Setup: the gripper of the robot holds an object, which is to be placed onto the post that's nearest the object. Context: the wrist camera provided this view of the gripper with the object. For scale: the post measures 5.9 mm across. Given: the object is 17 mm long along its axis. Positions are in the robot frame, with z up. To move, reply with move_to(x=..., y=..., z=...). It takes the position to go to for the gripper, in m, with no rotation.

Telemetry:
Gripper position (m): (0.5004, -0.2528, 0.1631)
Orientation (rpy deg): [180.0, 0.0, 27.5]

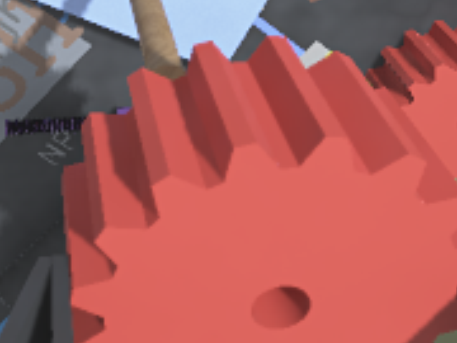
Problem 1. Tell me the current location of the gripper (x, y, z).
(0.5004, -0.2528, 0.1631)
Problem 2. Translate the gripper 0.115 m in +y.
move_to(x=0.5004, y=-0.1378, z=0.1631)
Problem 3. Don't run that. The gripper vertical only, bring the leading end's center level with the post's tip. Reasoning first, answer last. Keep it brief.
Now at (0.5004, -0.2528, 0.1631)
Move by (0.0000, 0.0000, -0.0261)
x: 0.5004 + 0.0000 = 0.5004
y: -0.2528 + 0.0000 = -0.2528
z: 0.1631 - 0.0261 = 0.1370
Final answer: move_to(x=0.5004, y=-0.2528, z=0.1370)
